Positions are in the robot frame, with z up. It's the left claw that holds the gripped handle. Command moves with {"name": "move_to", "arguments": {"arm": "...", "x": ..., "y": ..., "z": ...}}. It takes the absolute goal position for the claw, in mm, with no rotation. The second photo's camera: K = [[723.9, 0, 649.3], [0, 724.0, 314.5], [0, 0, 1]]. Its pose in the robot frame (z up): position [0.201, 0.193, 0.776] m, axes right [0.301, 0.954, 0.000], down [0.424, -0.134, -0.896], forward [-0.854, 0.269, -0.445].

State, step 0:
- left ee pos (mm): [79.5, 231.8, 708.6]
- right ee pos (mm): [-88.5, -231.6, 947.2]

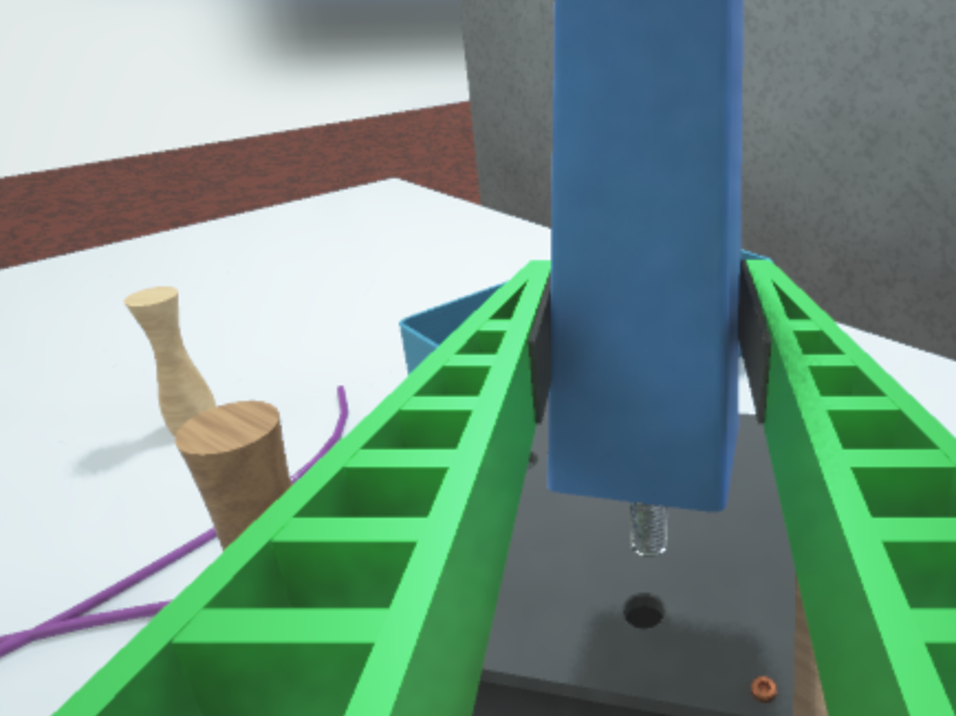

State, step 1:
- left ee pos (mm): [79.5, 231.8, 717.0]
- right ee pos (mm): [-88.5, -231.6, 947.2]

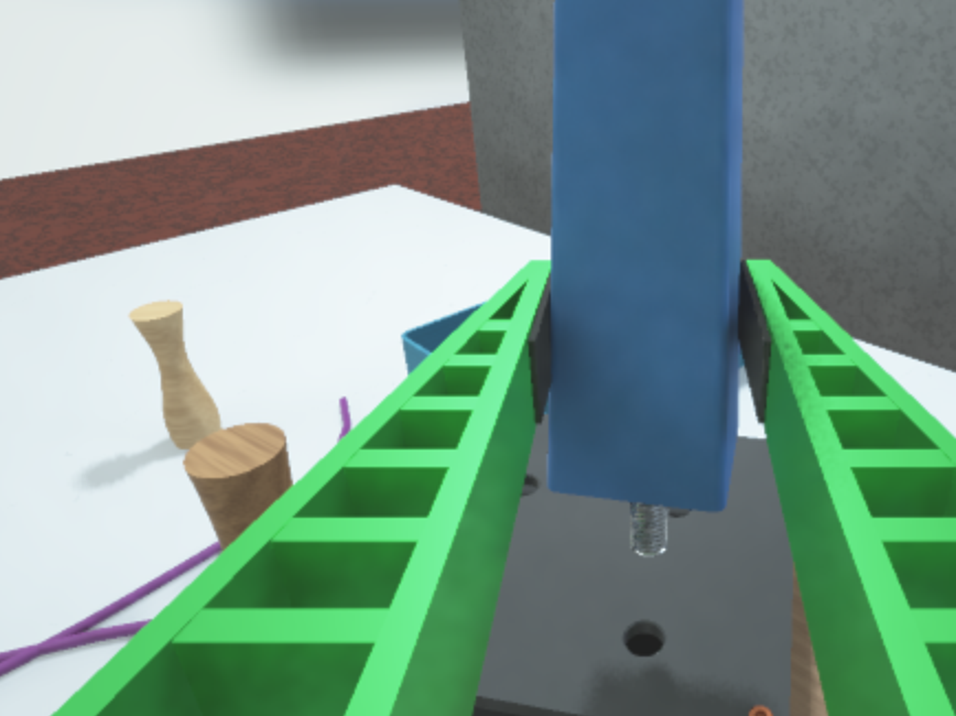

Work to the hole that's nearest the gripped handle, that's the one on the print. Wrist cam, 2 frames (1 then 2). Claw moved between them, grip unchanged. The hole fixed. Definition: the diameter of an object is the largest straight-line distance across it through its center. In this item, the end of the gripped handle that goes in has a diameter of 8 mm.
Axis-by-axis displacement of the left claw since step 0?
[0.0, 0.0, 8.4]

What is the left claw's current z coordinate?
717.0 mm
